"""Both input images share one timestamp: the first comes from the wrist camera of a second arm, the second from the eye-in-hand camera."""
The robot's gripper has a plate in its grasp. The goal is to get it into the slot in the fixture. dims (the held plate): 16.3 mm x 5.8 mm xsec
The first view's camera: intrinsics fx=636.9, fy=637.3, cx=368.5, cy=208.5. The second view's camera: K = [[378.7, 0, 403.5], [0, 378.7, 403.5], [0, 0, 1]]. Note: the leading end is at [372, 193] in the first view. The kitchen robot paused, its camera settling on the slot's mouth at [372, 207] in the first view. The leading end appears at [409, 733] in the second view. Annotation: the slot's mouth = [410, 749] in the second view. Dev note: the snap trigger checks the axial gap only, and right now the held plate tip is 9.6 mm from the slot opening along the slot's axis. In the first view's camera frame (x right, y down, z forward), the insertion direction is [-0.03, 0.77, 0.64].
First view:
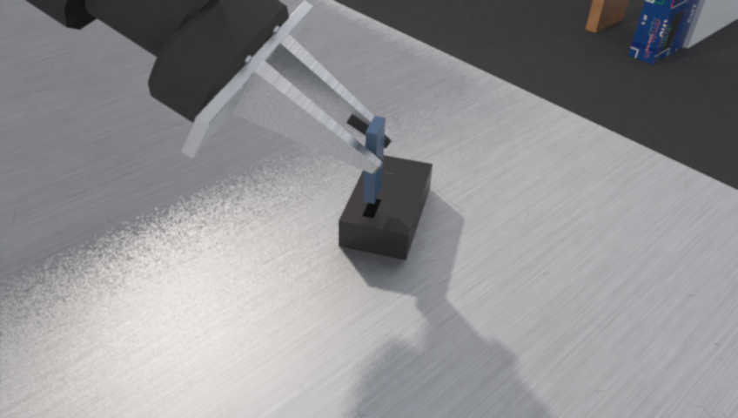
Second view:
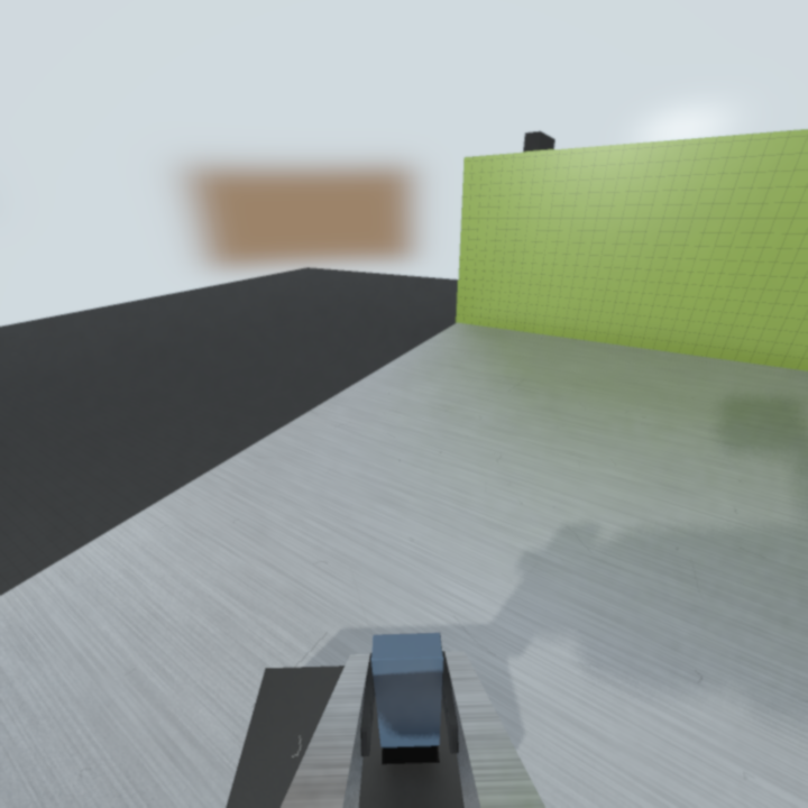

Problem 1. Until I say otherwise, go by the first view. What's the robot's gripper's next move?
It's lined up and straight, so guide it straight in.
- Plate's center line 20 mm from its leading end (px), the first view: [374, 162]
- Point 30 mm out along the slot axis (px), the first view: [373, 162]
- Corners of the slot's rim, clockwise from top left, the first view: [370, 197], [381, 199], [373, 218], [361, 216]
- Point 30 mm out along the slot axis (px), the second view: [409, 696]
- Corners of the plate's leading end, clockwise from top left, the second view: [381, 722], [437, 720], [439, 745], [381, 747]
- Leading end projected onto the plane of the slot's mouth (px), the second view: [410, 749]
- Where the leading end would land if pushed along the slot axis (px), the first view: [372, 207]
